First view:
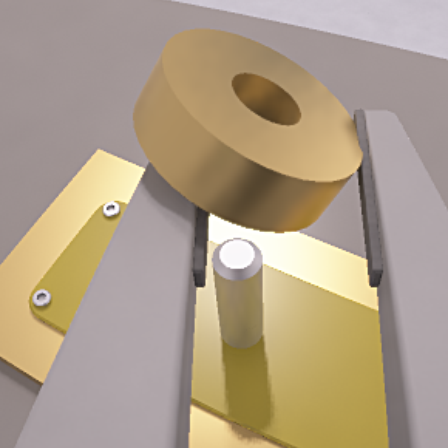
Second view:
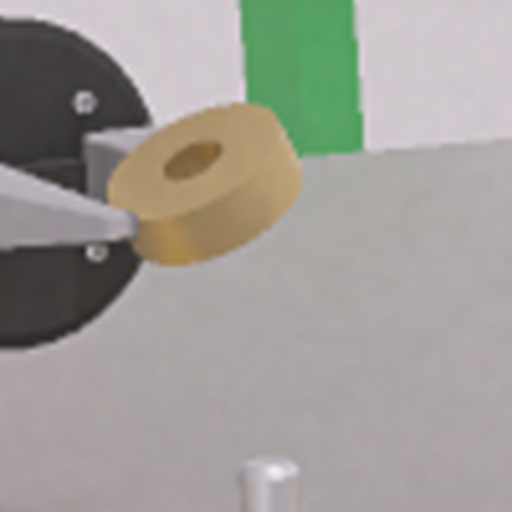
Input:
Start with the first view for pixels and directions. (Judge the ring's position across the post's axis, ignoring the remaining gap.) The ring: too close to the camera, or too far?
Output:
Too close
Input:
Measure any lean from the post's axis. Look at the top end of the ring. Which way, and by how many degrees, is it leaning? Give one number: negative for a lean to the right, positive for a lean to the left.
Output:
-29°
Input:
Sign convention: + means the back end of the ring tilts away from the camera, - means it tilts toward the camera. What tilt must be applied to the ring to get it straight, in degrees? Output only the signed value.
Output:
-10
